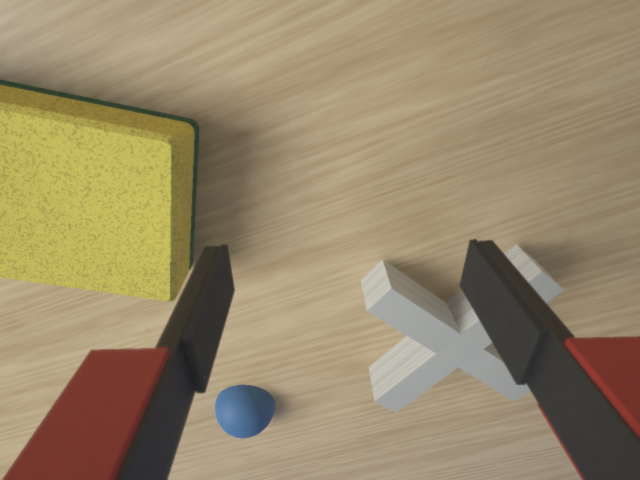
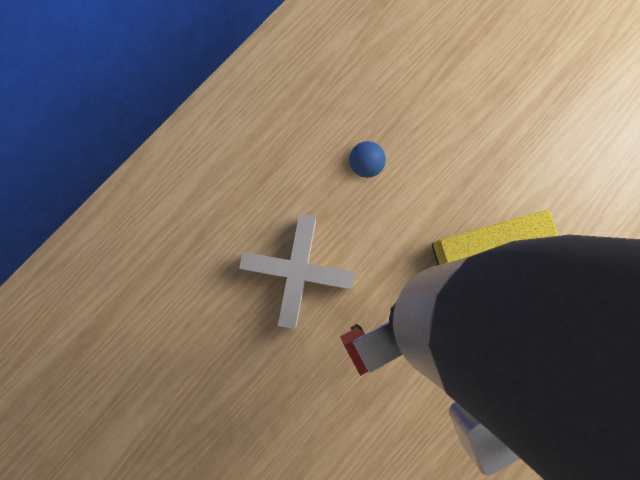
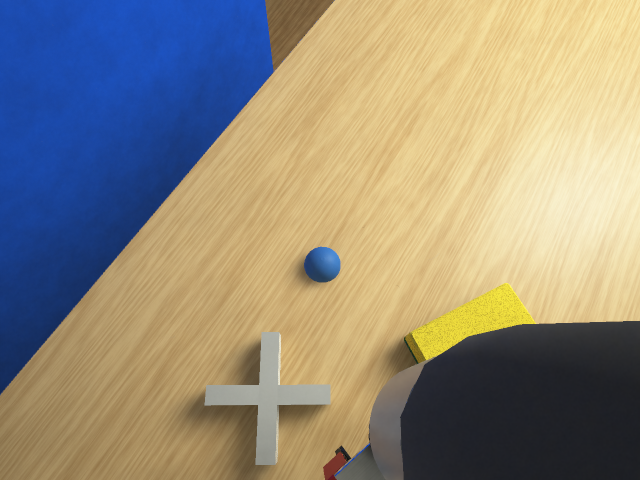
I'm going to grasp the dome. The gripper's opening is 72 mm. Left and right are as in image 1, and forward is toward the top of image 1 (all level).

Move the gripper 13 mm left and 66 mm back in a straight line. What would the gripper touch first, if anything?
Nothing
